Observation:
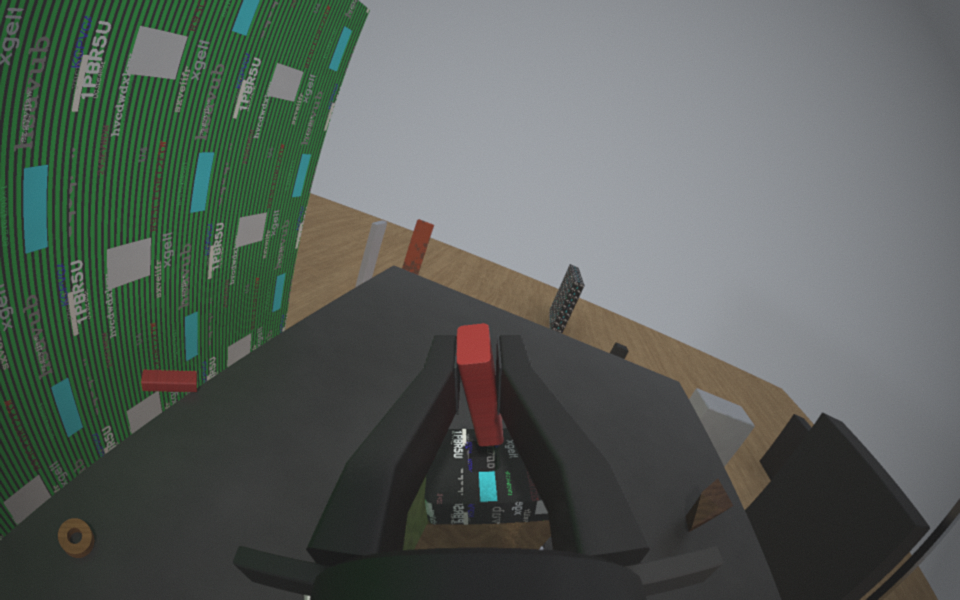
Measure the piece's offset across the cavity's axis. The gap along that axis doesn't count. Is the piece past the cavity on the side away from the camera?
Yes
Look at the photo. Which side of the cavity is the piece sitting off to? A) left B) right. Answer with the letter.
B
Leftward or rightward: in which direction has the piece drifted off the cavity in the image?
Rightward
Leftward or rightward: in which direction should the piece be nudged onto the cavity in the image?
Leftward
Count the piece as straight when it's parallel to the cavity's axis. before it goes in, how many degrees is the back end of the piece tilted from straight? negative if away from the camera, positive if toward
+17°
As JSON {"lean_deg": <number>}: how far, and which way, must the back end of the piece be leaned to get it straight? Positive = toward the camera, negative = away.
{"lean_deg": -17}
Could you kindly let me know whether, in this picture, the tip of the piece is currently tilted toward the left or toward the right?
The tip is tilted toward the right.
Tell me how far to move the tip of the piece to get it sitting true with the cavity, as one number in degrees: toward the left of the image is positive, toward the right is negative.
7°
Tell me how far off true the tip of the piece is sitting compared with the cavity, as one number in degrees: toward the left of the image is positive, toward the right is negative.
-7°
